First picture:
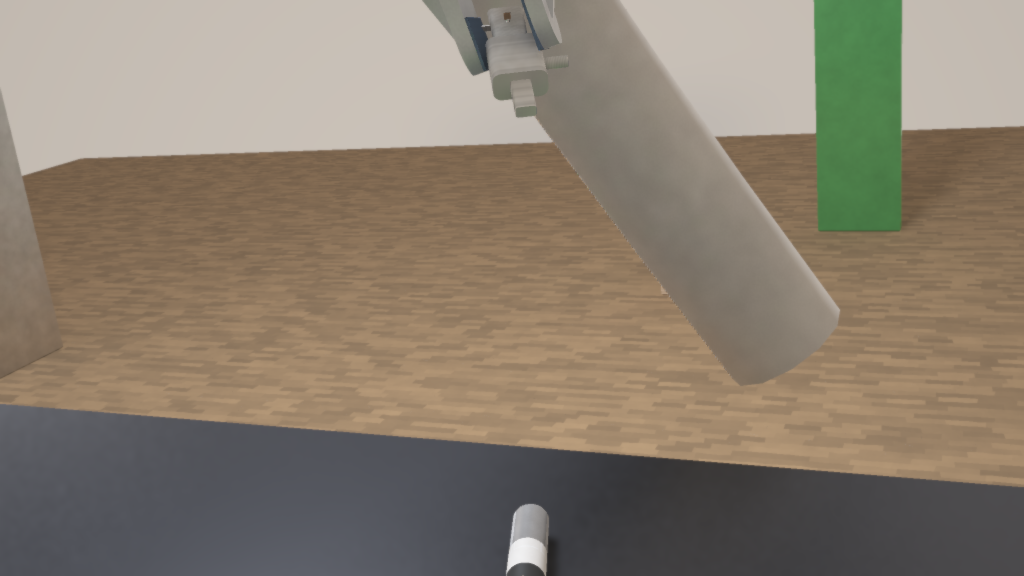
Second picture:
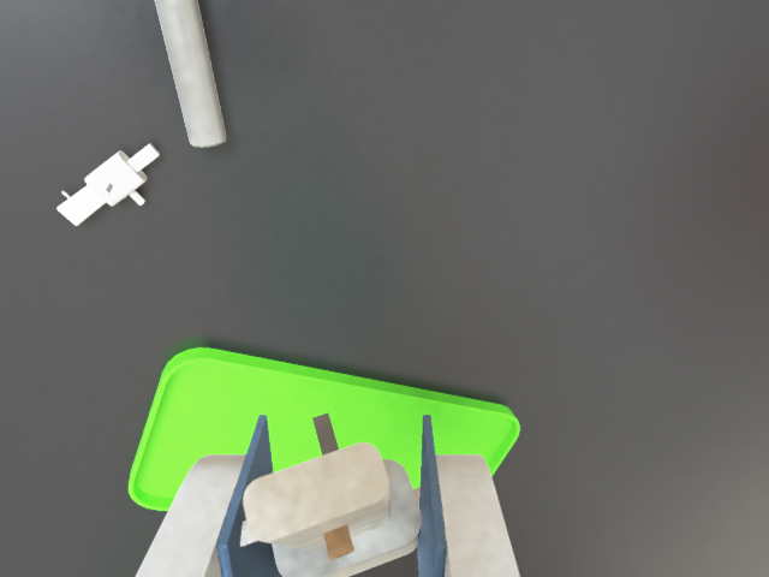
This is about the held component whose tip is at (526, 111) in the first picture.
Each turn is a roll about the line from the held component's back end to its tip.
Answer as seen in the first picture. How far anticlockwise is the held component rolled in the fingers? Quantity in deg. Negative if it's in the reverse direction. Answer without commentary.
-19
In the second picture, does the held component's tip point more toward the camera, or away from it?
Away
